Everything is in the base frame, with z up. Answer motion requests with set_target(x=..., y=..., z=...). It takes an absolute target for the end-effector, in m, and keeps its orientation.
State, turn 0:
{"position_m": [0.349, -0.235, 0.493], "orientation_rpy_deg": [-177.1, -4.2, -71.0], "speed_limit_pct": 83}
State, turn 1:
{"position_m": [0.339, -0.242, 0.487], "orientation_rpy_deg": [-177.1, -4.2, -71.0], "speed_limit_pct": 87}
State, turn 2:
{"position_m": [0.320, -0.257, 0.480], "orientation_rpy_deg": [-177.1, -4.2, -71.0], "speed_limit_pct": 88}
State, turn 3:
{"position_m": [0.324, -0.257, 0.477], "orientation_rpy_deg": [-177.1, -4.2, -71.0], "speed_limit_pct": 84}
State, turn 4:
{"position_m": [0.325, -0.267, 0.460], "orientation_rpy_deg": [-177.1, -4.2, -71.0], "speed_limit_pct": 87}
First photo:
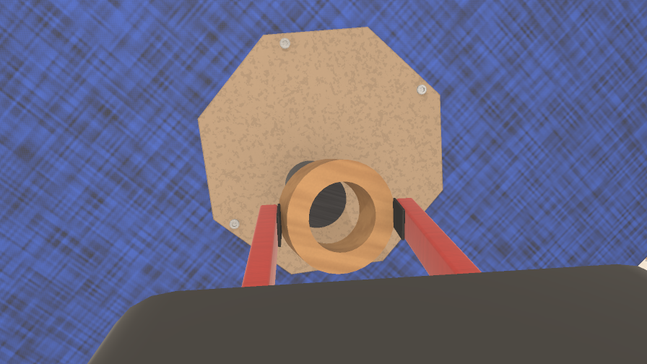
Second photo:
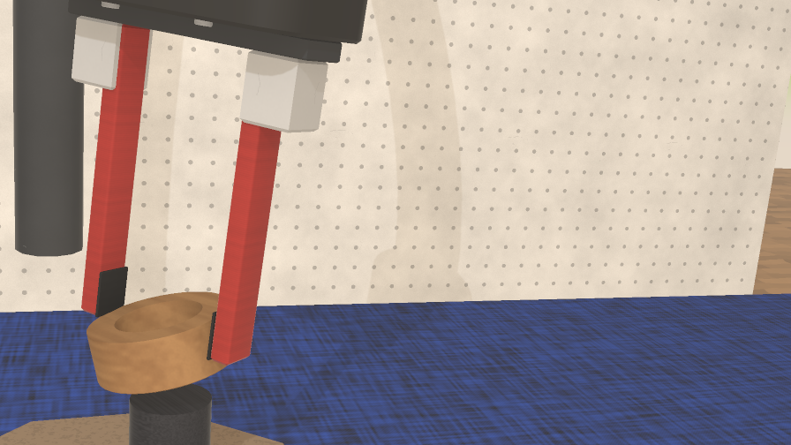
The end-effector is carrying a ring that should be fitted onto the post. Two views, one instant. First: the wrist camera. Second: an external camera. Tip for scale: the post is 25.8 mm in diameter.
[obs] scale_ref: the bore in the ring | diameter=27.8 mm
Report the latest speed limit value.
87%
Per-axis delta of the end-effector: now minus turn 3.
[0.001, -0.010, -0.017]
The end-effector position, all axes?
[0.325, -0.267, 0.460]
